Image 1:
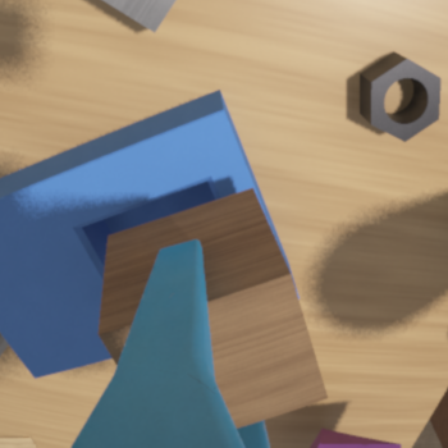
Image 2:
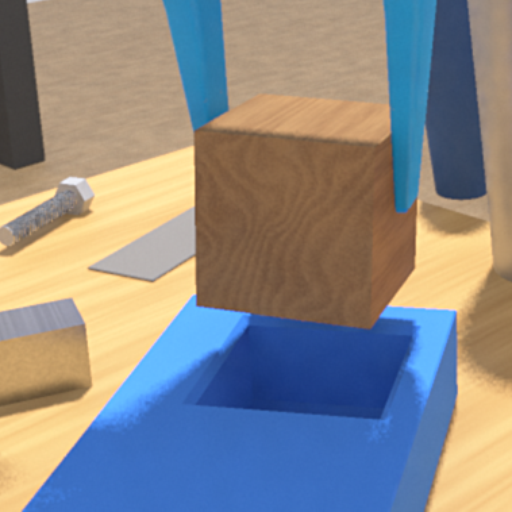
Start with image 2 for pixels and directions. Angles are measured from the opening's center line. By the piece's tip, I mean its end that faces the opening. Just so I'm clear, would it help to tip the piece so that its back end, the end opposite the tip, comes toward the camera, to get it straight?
Yes
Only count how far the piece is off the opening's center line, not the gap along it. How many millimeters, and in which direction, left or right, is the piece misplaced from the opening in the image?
1.6 mm, right
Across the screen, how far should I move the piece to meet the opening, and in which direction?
1.6 mm to the left
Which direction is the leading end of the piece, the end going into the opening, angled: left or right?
left
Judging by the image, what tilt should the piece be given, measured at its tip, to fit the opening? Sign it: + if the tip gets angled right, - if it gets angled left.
3.4°
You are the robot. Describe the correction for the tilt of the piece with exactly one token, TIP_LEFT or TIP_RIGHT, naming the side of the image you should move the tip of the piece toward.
TIP_RIGHT
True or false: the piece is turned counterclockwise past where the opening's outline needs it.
False
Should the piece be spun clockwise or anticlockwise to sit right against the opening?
anticlockwise
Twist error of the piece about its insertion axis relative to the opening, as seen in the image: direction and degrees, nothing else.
clockwise 3.9°
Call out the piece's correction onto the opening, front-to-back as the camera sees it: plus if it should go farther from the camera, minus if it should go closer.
-12.6 mm
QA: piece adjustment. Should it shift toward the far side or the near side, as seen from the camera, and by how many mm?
Near side, 12.6 mm
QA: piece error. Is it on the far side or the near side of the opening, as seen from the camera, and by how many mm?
Far side, 12.6 mm
